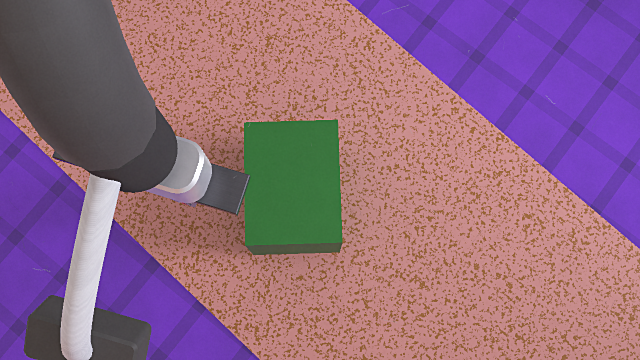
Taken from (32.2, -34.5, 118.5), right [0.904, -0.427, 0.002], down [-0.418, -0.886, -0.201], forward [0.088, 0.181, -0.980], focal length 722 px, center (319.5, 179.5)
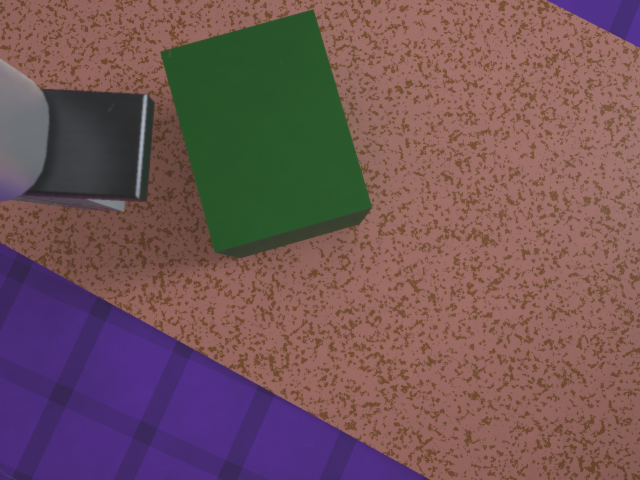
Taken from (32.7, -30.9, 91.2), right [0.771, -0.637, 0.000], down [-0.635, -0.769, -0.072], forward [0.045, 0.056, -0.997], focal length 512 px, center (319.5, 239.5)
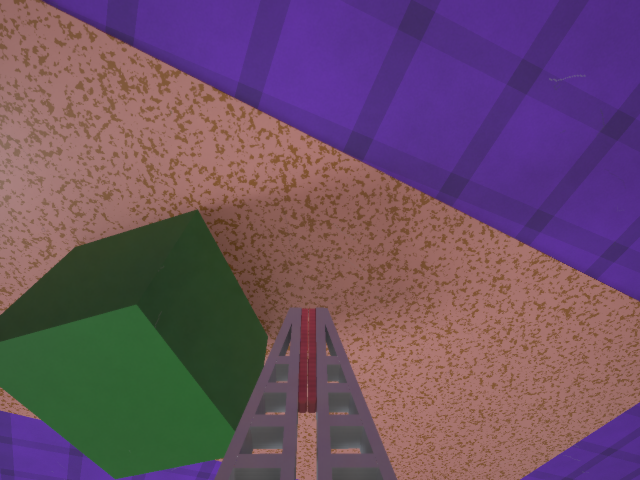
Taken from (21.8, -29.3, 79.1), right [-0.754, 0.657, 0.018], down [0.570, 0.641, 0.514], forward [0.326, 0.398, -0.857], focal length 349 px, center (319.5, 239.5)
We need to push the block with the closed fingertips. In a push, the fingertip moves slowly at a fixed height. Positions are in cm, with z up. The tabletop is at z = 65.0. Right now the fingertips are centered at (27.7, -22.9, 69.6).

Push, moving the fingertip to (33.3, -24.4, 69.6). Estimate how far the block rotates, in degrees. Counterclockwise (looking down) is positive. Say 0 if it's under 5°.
0

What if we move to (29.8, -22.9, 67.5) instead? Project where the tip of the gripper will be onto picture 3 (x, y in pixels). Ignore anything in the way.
(273, 304)

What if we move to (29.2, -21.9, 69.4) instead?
(296, 343)

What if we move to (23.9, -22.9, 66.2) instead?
(378, 208)

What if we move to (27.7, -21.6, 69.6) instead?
(331, 332)
